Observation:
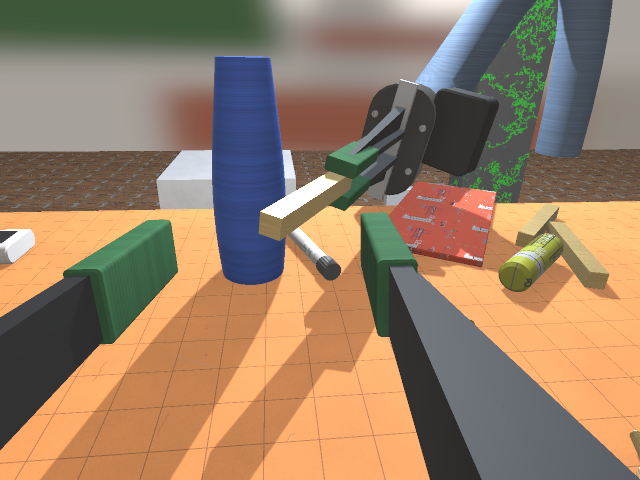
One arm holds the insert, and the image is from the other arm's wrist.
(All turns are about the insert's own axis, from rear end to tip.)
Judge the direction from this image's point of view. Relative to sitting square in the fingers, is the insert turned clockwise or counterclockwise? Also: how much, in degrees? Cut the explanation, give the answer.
4.8° counterclockwise

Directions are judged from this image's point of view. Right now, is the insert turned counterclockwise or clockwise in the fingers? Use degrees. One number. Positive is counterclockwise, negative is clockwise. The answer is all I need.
4.8
